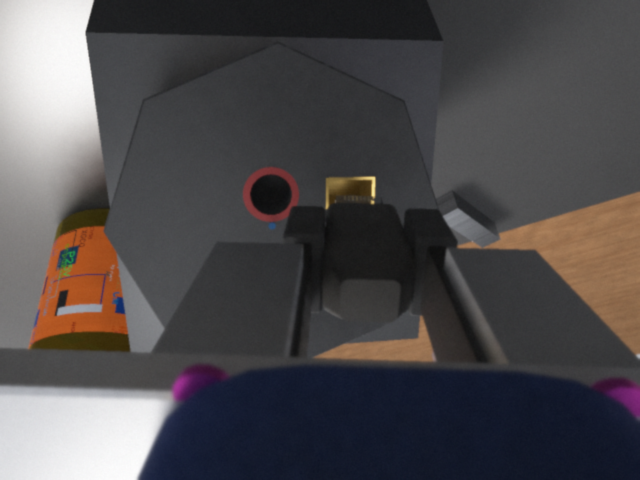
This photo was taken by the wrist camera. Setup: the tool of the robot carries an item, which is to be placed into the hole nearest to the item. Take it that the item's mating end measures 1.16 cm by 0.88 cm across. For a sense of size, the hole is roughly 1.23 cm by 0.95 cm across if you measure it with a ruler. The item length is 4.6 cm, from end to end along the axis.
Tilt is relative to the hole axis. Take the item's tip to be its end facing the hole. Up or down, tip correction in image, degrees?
Down 6°
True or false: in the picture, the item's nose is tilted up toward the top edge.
True
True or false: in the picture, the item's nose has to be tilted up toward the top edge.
False
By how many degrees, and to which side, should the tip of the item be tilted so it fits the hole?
10° to the left
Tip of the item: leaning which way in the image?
Right
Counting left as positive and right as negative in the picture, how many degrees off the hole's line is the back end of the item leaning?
10°
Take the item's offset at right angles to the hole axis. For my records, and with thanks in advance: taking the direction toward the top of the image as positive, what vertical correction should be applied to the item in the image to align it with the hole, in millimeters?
+2 mm
